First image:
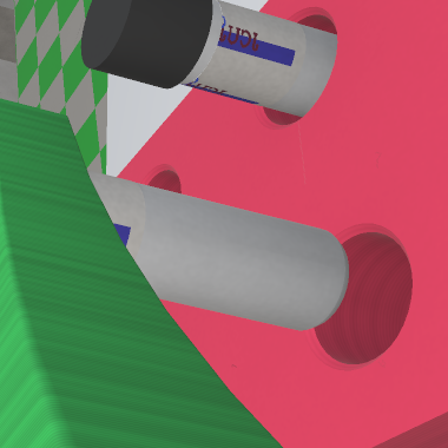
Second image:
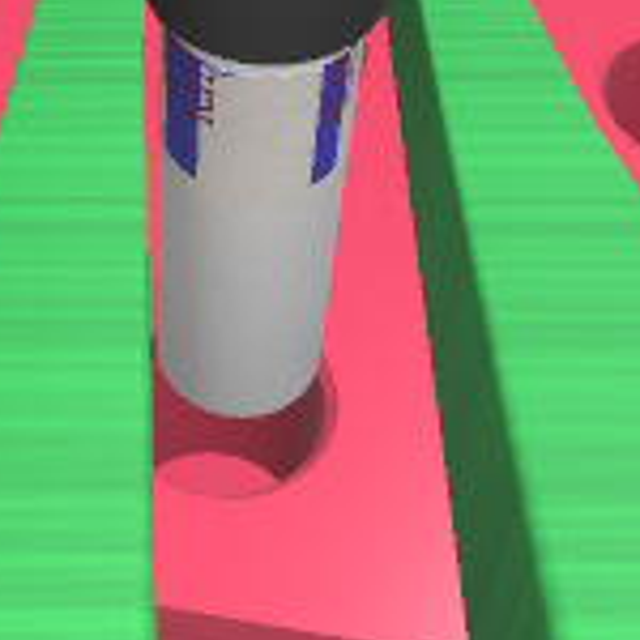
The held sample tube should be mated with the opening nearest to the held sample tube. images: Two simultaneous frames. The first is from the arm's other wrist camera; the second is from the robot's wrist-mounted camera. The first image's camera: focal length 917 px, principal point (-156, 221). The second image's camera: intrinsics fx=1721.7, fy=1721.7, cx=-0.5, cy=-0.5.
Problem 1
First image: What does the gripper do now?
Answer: It's lined up and straight, so push it straight in.
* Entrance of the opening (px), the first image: (352, 296)
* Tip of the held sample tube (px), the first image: (314, 281)
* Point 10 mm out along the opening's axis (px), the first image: (277, 278)
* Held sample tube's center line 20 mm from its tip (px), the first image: (158, 243)
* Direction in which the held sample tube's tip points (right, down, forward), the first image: [0.96, 0.22, 0.16]
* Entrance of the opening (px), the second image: (222, 394)
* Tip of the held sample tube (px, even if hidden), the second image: (236, 353)
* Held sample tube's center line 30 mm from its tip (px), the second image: (256, 87)
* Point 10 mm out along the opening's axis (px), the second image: (227, 320)
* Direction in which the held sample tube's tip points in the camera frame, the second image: [0.06, 0.70, 0.71]
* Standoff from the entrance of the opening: 6 mm
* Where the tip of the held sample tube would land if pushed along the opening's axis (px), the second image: (233, 393)
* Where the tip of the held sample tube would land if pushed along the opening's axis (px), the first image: (357, 291)

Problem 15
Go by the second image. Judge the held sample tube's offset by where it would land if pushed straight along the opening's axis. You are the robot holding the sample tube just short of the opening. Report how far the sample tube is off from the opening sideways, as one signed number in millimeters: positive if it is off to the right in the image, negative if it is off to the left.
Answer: +1 mm

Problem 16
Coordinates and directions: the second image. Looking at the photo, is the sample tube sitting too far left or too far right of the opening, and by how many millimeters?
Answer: Too far right, 1 mm
